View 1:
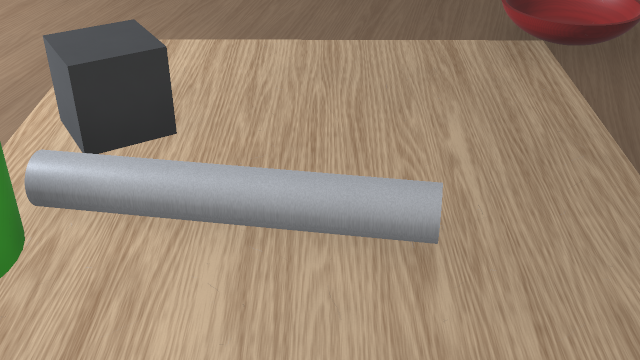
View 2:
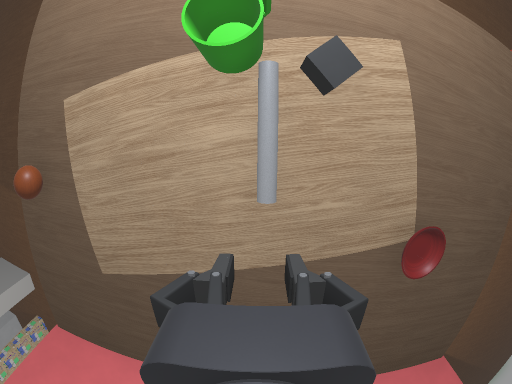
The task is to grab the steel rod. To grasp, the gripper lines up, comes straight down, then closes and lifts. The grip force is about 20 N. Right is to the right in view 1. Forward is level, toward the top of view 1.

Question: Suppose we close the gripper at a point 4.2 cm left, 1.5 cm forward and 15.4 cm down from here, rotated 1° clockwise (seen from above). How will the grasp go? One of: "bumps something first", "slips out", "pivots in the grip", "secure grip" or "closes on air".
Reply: slips out
